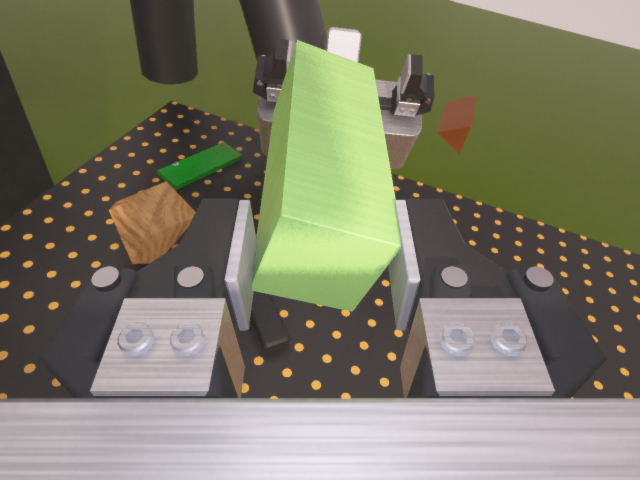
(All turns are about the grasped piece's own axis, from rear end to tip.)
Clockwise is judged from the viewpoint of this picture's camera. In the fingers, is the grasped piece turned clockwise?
Yes

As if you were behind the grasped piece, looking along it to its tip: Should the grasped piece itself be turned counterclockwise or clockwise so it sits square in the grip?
Counterclockwise

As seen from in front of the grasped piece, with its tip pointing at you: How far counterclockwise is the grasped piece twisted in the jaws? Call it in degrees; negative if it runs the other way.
21

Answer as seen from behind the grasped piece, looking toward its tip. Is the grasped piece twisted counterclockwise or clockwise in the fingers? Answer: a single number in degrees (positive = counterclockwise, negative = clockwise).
-21
